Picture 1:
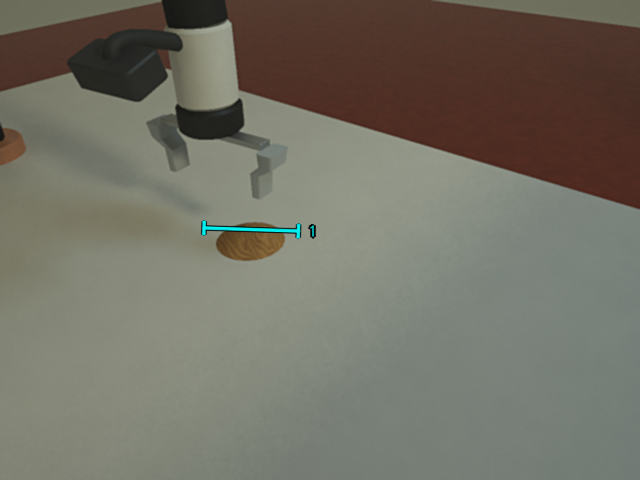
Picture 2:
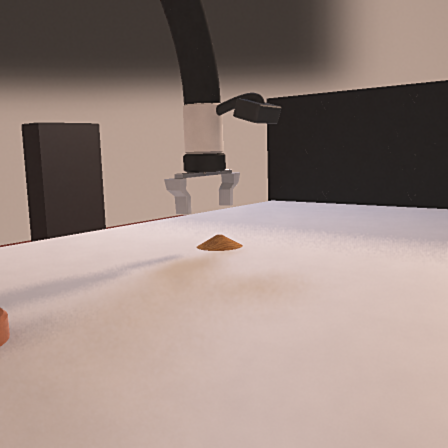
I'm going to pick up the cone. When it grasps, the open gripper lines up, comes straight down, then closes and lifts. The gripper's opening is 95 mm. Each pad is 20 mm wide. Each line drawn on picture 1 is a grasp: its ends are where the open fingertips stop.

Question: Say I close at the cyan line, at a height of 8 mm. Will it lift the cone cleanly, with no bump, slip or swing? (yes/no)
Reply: no
